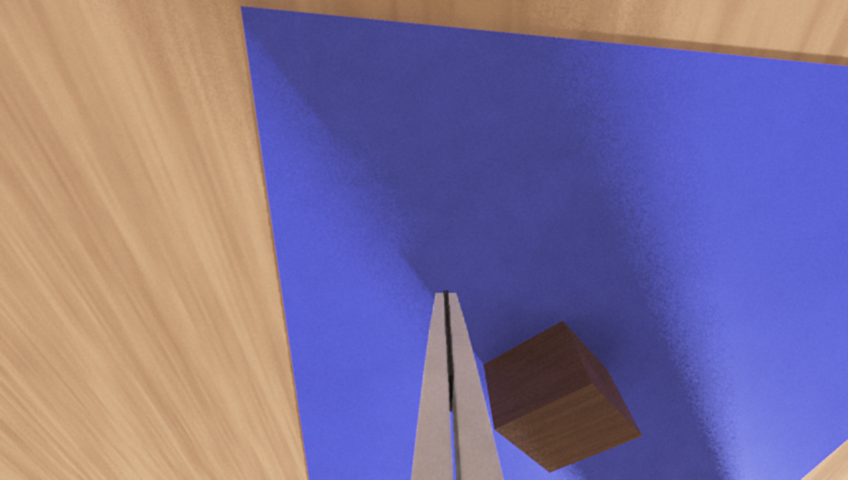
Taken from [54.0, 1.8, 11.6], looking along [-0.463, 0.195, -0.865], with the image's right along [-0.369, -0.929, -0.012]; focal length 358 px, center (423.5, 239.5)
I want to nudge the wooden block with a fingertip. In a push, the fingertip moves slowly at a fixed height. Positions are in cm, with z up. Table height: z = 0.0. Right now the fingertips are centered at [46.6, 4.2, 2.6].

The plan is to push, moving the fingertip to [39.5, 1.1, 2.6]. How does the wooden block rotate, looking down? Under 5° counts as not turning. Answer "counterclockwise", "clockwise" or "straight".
clockwise

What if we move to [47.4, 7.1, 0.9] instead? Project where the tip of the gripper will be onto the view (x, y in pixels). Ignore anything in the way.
[361, 284]

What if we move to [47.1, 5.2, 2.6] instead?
[409, 305]

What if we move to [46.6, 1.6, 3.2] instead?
[526, 298]

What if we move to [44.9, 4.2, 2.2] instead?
[460, 333]
